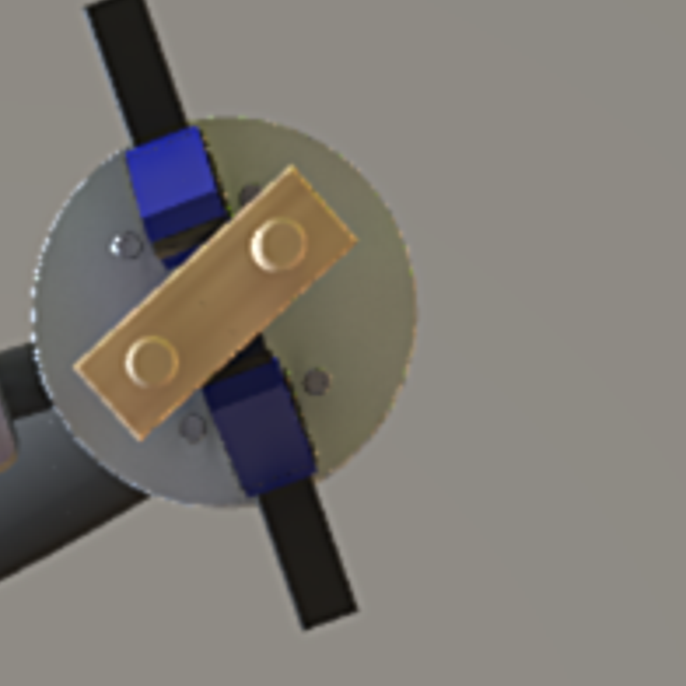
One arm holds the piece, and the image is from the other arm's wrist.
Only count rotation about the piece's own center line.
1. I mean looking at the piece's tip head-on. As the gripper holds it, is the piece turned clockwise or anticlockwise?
anticlockwise
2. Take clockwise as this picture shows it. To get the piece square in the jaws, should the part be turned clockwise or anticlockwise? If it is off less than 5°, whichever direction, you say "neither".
clockwise
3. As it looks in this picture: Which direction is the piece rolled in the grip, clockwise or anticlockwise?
anticlockwise
